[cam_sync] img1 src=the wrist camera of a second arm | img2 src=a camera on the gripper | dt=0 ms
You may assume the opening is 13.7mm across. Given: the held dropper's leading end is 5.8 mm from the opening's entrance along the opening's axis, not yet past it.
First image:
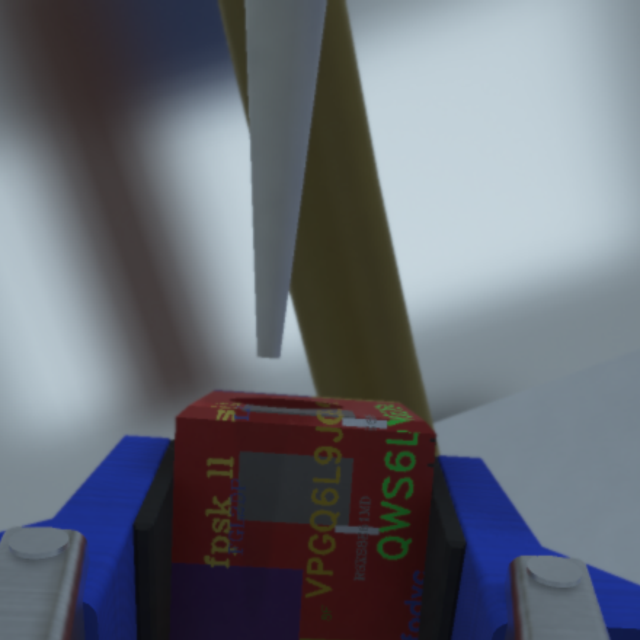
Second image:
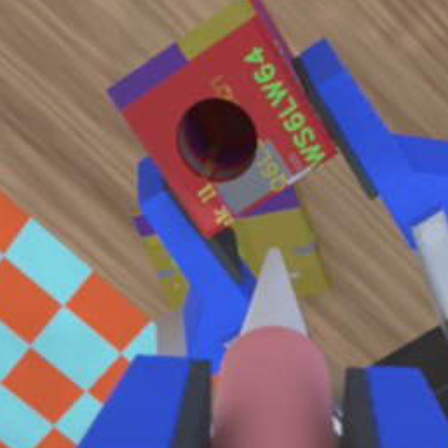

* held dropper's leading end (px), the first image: (268, 357)
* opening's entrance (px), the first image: (286, 403)
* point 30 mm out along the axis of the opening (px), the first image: (301, 132)
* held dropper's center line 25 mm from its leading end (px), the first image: (282, 66)
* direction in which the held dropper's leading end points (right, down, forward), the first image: [-0.07, 0.97, 0.24]
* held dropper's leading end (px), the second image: (274, 253)
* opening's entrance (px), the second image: (217, 140)
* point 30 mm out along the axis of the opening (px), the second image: (203, 172)
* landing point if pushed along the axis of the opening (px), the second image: (274, 245)
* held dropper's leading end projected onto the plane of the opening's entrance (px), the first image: (265, 418)

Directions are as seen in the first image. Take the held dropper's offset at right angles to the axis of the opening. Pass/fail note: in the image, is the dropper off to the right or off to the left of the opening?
Off to the left

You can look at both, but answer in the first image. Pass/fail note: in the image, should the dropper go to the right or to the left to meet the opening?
To the right

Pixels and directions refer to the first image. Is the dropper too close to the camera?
Yes.

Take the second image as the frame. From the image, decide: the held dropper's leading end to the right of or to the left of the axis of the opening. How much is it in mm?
right, 8.9 mm

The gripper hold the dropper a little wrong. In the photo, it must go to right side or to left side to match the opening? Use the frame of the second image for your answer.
Left side

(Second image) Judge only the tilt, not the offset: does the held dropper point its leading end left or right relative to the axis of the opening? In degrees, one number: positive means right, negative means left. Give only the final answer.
-1

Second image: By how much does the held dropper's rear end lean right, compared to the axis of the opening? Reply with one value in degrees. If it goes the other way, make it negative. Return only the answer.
+1
